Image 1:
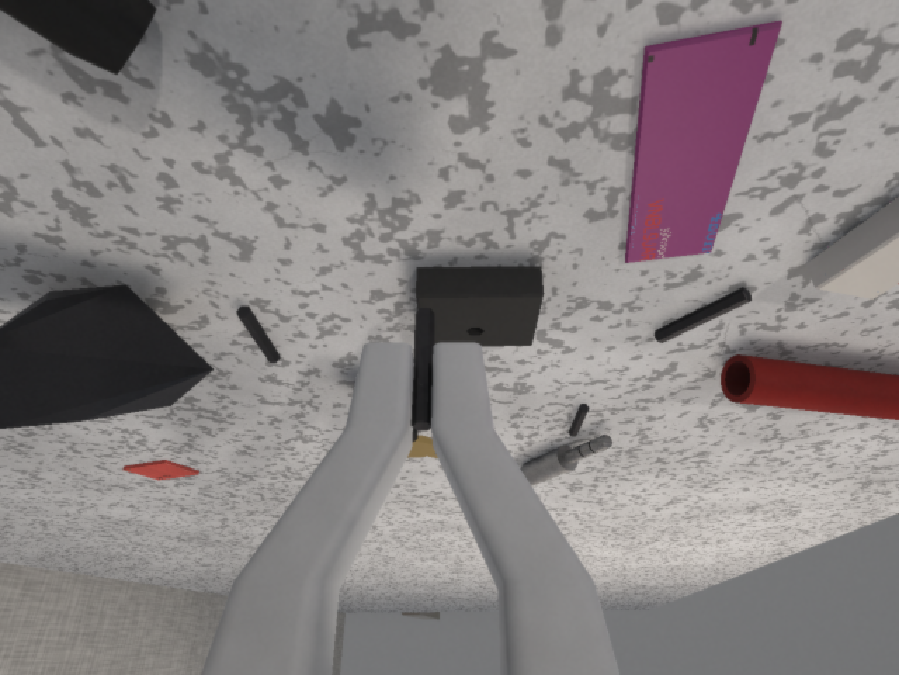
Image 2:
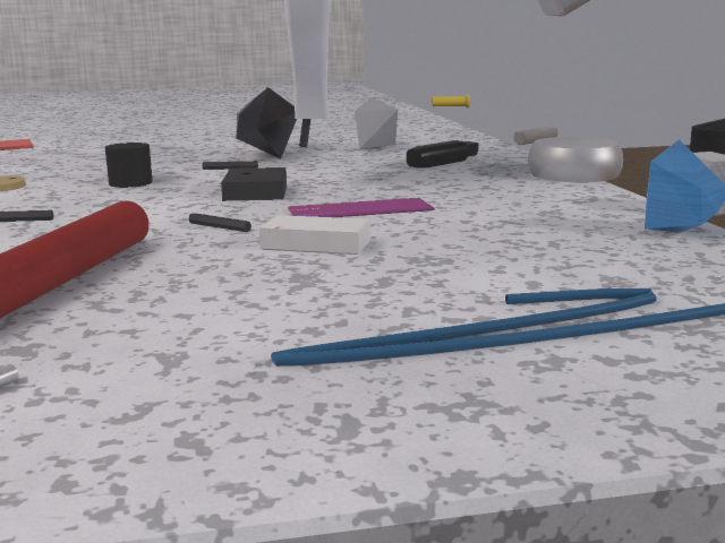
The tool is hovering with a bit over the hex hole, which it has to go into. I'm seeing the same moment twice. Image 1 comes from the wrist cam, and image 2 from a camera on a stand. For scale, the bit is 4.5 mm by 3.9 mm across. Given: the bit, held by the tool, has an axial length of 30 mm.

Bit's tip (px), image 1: [425, 312]
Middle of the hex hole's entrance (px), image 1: [475, 331]
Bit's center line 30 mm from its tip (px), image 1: [422, 426]
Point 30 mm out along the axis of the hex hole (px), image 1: [477, 432]
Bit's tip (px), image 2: [303, 146]
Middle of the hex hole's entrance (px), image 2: [245, 173]
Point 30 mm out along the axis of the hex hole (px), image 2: [242, 109]
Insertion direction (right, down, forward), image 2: [0.02, 0.96, 0.29]
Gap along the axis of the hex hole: 10.3 mm
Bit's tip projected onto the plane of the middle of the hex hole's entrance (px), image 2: [303, 167]
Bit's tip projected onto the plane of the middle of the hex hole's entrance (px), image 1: [426, 276]

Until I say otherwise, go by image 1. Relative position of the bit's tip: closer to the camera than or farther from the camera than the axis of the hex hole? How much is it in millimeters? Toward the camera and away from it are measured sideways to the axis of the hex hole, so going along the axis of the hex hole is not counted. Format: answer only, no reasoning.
Closer, 26.7 mm

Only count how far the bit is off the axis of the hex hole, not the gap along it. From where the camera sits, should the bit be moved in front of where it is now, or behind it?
behind

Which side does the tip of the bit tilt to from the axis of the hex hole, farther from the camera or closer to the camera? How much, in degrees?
Farther, 10 degrees

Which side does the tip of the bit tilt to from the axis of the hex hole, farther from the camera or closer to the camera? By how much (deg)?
Farther, 10 degrees

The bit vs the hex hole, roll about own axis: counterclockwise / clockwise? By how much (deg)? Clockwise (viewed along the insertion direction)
Can't tell exactly from this view: probably between 12 degrees clockwise and 16 degrees counterclockwise. A closer look or another angle would help.

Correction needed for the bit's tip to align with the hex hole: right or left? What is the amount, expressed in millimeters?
Right, 12.9 mm

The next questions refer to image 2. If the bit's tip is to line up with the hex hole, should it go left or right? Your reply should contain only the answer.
Left

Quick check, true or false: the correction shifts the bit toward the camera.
True

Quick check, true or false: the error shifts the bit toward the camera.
False

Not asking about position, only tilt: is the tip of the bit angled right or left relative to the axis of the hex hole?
Left
